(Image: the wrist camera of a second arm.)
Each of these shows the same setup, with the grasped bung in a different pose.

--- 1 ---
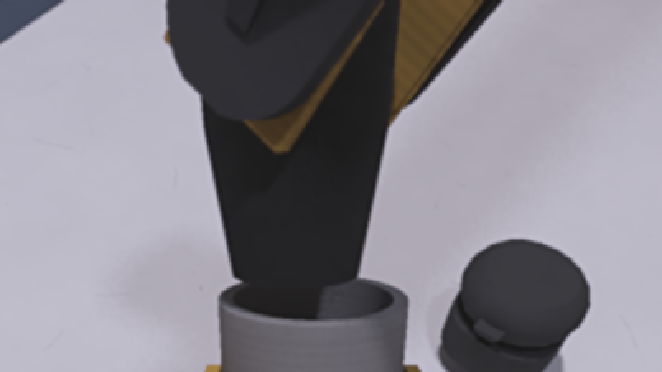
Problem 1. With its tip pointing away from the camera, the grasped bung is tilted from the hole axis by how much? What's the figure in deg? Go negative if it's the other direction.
-0.2
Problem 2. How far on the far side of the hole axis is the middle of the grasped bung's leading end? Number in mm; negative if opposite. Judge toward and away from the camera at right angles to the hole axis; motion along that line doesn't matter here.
-5
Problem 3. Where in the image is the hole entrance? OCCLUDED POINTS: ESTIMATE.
(313, 296)
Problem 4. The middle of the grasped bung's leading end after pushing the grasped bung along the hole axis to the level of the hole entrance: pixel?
(295, 305)
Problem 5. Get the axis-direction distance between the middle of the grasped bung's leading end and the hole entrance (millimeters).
5

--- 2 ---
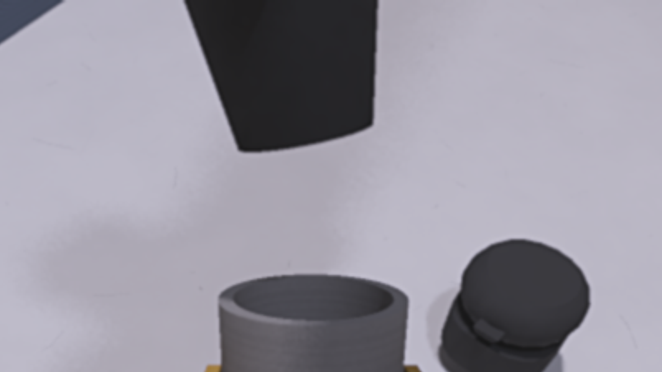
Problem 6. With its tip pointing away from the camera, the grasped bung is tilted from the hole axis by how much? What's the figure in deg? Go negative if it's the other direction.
5.0
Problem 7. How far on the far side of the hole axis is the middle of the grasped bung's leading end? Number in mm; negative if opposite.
-4
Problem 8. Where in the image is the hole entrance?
(313, 296)
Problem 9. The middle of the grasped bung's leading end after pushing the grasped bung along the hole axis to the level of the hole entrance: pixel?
(303, 304)
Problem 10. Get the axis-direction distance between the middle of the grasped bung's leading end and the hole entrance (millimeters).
22
